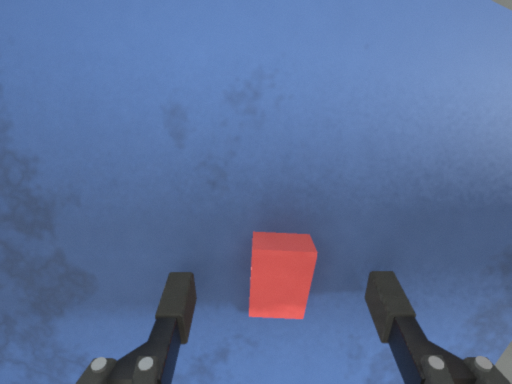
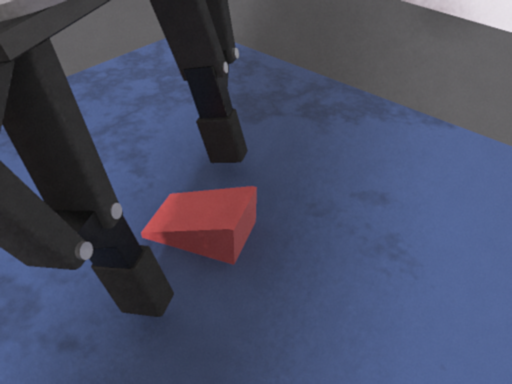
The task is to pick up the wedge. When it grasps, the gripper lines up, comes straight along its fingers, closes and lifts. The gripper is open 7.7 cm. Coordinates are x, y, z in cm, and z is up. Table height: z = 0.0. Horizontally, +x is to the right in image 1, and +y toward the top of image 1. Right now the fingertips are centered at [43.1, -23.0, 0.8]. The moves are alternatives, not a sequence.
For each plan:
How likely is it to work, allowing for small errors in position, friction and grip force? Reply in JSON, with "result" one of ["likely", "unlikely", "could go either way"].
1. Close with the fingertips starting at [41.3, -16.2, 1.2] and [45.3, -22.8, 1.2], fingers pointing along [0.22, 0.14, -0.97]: {"result": "unlikely"}
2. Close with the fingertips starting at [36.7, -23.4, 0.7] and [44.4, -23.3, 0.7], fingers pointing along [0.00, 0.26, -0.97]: {"result": "unlikely"}
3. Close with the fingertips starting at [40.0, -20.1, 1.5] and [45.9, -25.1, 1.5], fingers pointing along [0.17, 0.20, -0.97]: {"result": "unlikely"}
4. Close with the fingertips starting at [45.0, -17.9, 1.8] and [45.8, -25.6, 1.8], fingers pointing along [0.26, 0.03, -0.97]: {"result": "unlikely"}
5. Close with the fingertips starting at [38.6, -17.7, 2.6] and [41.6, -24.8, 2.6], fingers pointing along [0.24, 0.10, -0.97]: {"result": "unlikely"}
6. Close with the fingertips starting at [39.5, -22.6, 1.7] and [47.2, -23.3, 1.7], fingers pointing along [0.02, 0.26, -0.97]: {"result": "unlikely"}
